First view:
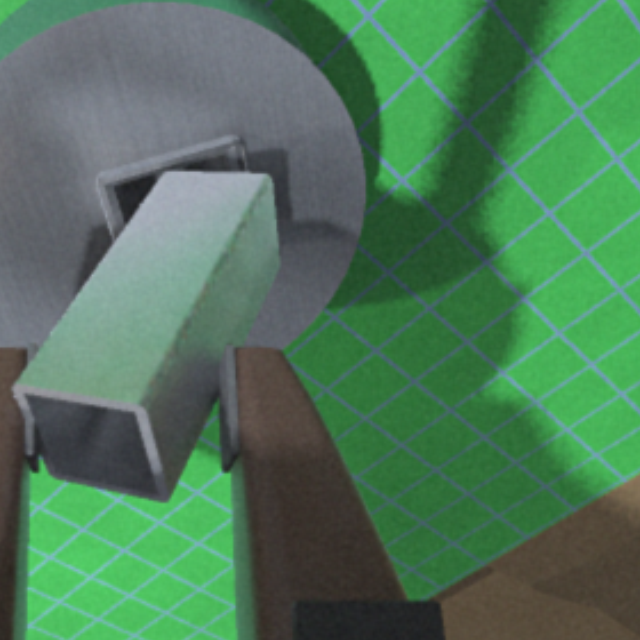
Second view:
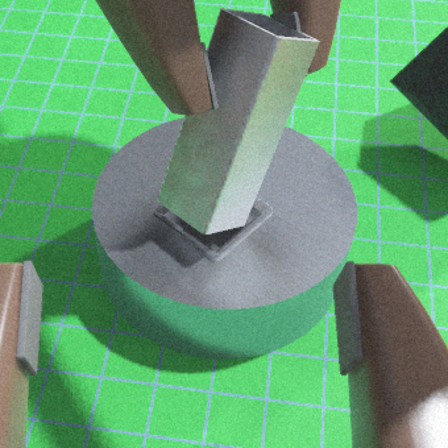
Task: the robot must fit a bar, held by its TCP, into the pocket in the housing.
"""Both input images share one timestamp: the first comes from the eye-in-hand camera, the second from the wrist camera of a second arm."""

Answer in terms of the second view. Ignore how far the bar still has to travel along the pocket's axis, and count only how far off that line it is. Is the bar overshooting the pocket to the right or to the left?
left
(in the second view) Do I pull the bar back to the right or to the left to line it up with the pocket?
right
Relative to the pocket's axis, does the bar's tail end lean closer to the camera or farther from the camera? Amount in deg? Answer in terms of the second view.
23° farther
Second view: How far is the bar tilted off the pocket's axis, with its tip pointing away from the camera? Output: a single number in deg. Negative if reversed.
-23
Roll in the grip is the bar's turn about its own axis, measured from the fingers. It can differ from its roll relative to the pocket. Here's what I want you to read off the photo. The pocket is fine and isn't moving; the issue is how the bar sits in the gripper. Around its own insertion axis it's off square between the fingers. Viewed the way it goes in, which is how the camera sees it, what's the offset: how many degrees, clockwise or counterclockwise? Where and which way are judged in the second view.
14 degrees counterclockwise
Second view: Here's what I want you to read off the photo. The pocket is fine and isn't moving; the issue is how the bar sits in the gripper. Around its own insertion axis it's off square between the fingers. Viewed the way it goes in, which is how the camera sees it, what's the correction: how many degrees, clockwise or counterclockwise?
14 degrees clockwise
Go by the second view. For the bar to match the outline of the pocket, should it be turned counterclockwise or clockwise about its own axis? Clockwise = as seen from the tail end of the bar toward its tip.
counterclockwise
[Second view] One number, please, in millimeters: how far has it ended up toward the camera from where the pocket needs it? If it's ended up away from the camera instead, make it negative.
+6 mm
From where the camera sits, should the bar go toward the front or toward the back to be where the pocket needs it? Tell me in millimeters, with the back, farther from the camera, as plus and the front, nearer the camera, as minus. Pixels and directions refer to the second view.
+6 mm
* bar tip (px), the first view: (221,222)
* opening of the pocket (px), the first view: (183,224)
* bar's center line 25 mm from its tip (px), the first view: (170,309)
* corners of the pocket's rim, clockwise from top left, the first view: (113,189), (228,156), (248,256), (142,284)
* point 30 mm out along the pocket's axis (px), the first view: (205,315)
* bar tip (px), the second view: (201,212)
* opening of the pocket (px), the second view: (212,210)
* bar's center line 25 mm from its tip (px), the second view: (230,133)
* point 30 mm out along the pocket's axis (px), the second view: (216,133)
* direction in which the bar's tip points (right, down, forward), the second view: [-0.30, 0.80, 0.51]
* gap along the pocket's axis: 5 mm
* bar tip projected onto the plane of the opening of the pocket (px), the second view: (201,224)
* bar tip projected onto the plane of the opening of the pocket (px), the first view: (217,208)
